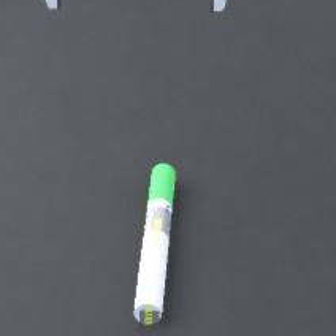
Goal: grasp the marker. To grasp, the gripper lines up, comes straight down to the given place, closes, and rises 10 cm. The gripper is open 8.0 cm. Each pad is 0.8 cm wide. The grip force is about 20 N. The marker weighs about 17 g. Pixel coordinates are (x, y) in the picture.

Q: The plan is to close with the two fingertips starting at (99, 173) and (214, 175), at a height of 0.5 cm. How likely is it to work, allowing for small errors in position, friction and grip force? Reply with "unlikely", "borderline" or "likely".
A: borderline
